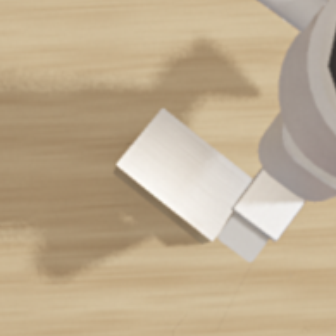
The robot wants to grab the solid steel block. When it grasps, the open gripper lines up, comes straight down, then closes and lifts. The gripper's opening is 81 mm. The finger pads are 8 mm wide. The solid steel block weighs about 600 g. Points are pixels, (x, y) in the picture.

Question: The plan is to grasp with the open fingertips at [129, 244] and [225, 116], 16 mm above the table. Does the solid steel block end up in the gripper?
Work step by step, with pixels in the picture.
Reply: Way in: clear.
The fingers overlap it by 22 mm from their tips.
Width at the pads: 35 mm
Once gripped, the pads press on it head-on.
Weight: about 600 g
Center of mass: [183, 178], 2 mm horizontally from the middle of where it's gripped
The pads can hold that.
Answer: Yes.
